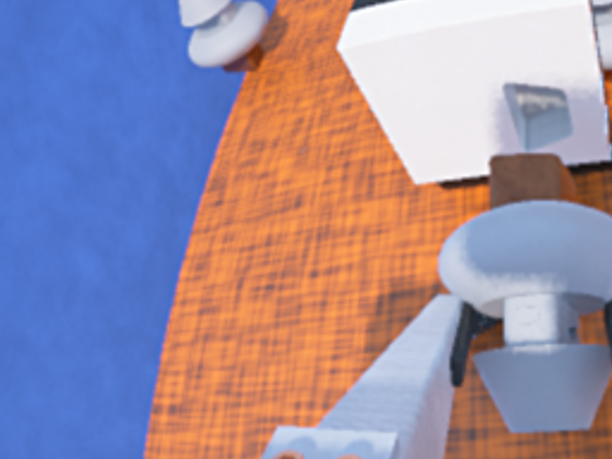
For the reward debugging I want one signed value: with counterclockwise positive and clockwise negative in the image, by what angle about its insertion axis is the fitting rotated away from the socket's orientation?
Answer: 5°

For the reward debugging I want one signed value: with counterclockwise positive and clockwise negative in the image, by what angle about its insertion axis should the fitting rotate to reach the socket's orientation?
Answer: -5°

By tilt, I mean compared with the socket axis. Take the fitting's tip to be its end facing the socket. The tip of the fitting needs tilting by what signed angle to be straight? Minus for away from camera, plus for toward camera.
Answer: -14°

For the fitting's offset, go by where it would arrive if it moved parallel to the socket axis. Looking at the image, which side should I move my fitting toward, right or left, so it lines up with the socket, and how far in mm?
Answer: Right, 1 mm

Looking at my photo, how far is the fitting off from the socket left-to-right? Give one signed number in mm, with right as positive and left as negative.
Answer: -1 mm

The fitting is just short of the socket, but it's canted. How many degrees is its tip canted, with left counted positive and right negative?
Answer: +3°

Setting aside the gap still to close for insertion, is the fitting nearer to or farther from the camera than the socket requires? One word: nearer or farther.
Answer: nearer
